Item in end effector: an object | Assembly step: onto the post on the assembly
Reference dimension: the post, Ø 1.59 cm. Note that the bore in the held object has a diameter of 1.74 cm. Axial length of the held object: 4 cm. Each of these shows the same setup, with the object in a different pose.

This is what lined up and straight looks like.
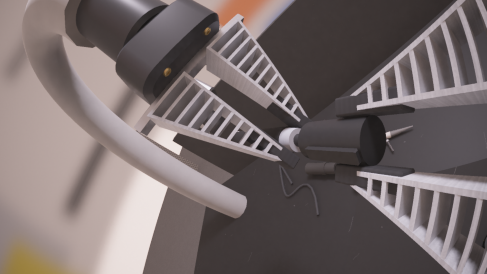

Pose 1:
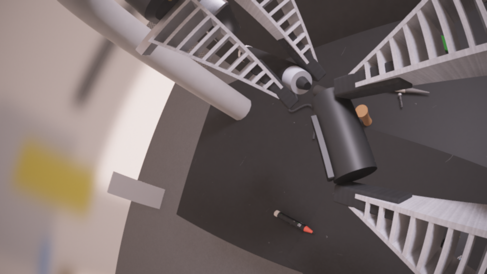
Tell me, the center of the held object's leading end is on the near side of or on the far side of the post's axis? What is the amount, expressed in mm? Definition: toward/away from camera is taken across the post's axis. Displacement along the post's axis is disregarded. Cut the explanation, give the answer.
far side, 5.0 mm
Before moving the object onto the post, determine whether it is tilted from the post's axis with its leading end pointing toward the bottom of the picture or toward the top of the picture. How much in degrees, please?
up, 30°
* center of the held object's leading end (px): [329, 99]
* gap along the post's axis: 15.4 mm

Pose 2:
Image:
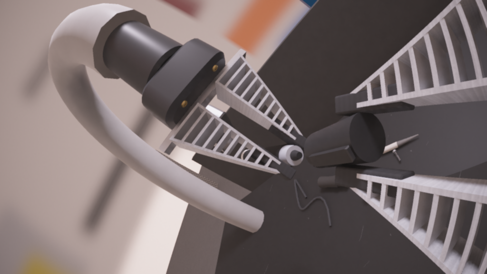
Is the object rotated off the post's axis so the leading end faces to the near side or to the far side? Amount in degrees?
far side, 6°
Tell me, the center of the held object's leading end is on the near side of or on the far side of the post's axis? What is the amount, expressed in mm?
near side, 3.0 mm
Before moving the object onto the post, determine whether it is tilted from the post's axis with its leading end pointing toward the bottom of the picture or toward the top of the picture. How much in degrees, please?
down, 5°
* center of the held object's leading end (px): [319, 149]
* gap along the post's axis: 28.0 mm

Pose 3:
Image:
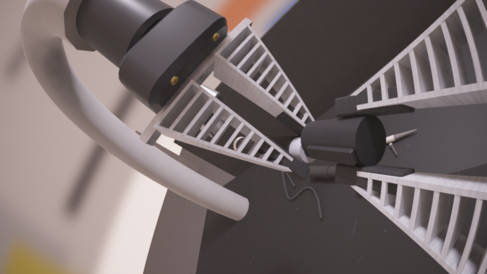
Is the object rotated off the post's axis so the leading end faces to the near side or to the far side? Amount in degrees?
far side, 5°
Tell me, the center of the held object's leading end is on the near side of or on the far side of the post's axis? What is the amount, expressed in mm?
near side, 2.1 mm
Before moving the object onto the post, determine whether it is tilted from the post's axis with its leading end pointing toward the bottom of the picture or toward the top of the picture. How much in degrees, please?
up, 1°
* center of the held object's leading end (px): [315, 139]
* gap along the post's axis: 1.1 mm
